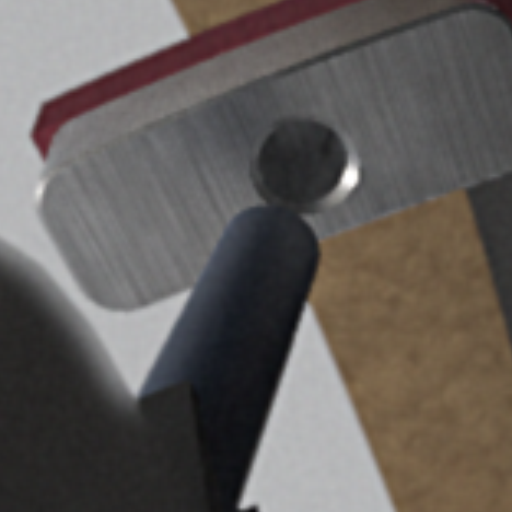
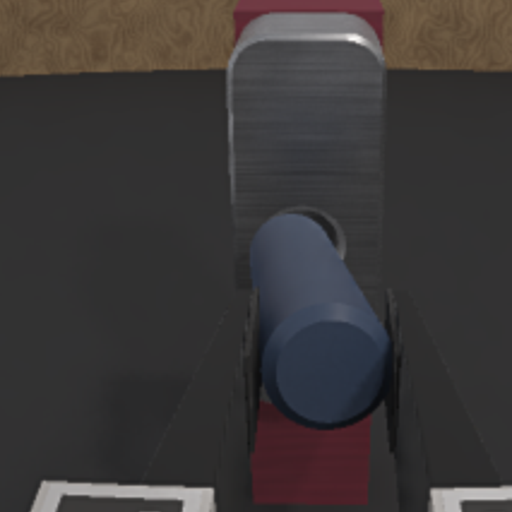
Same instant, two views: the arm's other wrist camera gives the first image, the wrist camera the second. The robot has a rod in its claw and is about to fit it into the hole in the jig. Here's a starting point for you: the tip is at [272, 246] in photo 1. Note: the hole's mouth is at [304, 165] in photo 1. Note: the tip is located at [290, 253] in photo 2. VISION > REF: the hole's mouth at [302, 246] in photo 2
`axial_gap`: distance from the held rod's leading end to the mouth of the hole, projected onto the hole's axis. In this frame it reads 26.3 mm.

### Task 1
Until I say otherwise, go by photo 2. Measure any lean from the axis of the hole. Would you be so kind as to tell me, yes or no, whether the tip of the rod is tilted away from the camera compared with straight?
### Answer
Yes

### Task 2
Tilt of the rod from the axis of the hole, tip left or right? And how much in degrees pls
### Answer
5 degrees left

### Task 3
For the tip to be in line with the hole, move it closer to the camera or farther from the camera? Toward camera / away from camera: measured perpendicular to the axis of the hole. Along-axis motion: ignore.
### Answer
Farther

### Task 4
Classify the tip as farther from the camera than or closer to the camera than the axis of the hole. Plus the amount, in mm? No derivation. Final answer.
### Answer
10 mm closer

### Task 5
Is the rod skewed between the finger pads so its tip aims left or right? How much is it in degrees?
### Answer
6 degrees left

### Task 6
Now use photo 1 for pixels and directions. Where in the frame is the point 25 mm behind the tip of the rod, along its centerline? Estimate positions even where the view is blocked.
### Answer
[245, 310]

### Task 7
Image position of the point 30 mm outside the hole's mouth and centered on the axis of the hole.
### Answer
[323, 225]

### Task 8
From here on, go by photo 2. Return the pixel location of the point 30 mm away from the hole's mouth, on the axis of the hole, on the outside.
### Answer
[299, 300]

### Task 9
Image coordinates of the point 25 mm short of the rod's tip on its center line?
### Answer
[297, 275]

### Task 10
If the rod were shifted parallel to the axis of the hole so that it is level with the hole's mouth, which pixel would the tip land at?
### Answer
[293, 209]

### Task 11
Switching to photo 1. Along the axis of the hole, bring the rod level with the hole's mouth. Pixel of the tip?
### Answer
[261, 192]
